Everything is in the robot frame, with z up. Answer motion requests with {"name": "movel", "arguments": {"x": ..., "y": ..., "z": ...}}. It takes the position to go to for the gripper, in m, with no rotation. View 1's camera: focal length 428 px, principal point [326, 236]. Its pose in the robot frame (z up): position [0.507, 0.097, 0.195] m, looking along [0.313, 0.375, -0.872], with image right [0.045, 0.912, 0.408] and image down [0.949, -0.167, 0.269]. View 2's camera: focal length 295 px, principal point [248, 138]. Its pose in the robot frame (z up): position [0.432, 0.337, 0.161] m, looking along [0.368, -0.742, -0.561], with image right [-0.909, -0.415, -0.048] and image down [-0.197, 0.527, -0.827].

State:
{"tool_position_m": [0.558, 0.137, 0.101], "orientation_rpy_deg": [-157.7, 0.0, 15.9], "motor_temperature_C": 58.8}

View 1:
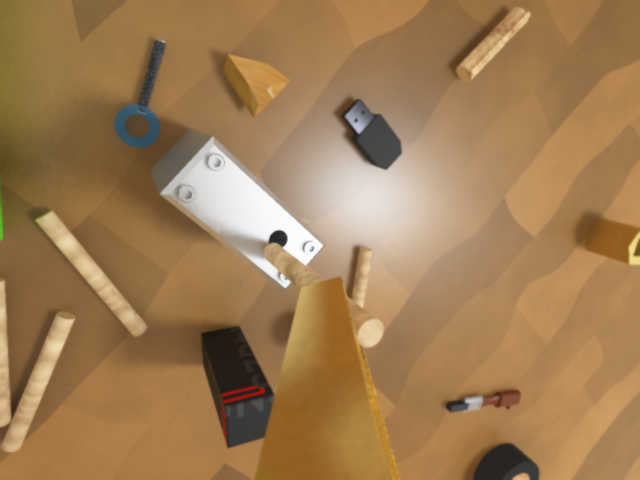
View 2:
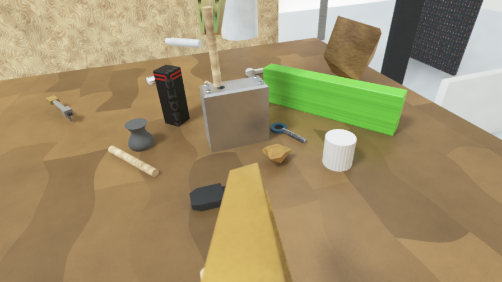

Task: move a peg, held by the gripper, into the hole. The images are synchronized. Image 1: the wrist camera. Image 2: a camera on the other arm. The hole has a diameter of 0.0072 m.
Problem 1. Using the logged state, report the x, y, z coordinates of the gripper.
[0.558, 0.137, 0.101]
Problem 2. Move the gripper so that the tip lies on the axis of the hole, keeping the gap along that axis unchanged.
{"name": "movel", "arguments": {"x": 0.554, "y": 0.139, "z": 0.101}}
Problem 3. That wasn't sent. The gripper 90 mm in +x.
{"name": "movel", "arguments": {"x": 0.648, "y": 0.137, "z": 0.101}}
